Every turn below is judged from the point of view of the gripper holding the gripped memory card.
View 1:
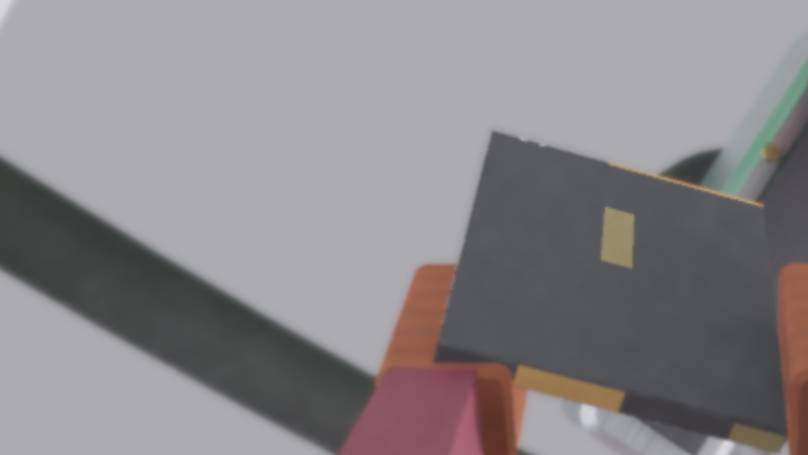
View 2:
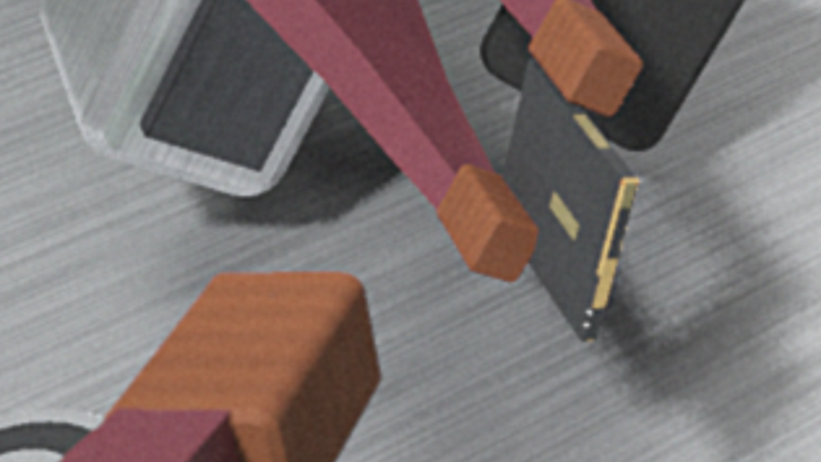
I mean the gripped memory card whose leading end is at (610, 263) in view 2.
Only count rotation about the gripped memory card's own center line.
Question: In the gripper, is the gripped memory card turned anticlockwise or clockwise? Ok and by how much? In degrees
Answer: clockwise, 18°

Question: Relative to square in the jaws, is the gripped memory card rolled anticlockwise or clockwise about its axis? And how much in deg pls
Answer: clockwise, 18°
